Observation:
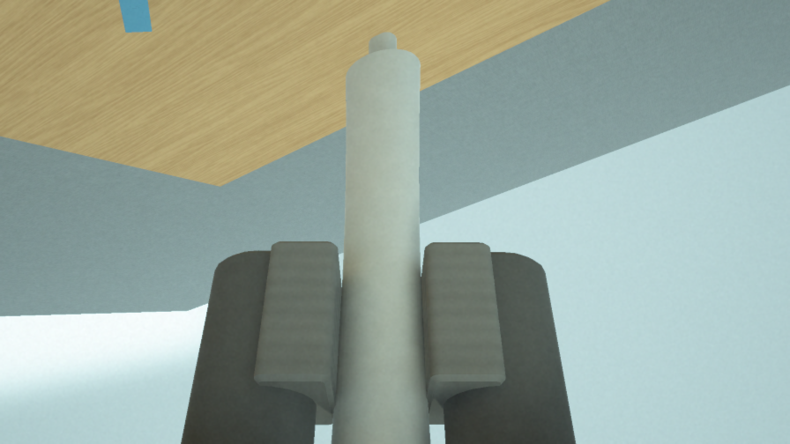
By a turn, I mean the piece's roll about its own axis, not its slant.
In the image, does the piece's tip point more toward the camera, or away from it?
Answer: Away

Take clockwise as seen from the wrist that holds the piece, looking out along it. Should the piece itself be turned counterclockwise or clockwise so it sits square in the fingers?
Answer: Clockwise

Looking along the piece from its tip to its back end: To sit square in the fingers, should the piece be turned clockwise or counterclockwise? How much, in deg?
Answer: Counterclockwise, 32°
